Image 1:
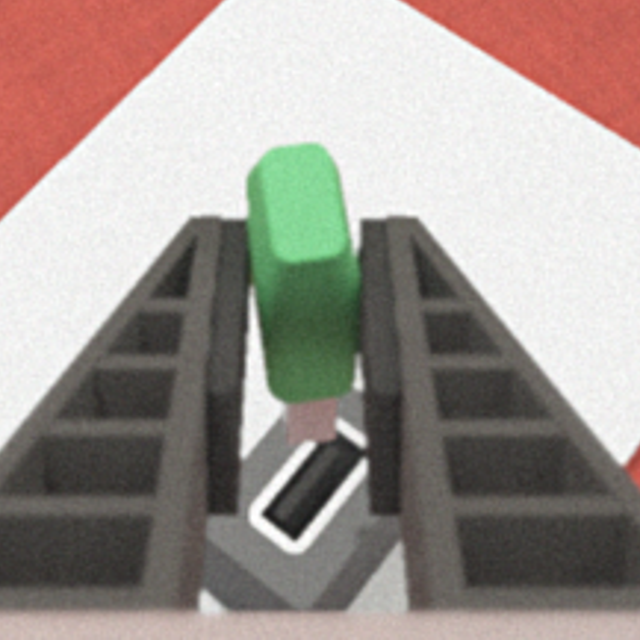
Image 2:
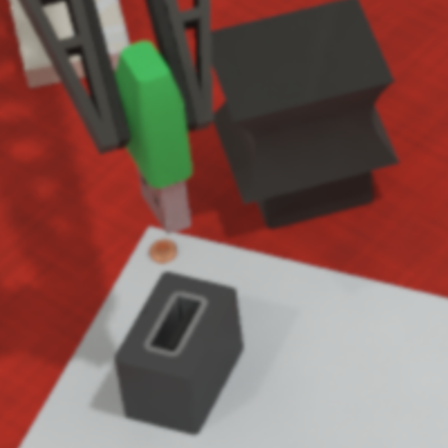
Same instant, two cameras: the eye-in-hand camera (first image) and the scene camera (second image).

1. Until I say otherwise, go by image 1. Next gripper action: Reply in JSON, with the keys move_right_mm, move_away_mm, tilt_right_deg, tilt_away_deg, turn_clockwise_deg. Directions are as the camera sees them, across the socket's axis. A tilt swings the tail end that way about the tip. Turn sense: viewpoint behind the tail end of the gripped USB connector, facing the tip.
{"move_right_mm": 1.5, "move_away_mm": 2.0, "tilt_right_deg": 1, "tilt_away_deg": 3, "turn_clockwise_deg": 47}
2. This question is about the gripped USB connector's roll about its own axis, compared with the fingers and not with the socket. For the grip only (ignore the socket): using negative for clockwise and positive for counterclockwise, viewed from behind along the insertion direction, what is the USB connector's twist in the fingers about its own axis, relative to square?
9°
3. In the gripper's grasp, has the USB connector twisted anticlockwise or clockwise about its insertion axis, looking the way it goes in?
Anticlockwise
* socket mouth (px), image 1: (314, 483)
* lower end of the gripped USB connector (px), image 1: (302, 379)
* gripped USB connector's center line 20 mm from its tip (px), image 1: (302, 285)
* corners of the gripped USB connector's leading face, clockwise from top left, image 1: (268, 321), (316, 315), (337, 439), (287, 446)
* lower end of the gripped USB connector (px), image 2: (166, 210)
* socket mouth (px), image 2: (176, 323)
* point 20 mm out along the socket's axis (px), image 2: (164, 251)
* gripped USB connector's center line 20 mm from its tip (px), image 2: (154, 127)
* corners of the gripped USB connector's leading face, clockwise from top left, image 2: (140, 193), (165, 185), (191, 226), (167, 235)
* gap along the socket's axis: 28.3 mm
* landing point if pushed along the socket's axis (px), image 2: (182, 313)
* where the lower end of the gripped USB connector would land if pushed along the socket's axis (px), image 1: (298, 501)
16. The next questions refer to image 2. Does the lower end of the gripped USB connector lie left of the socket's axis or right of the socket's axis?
right
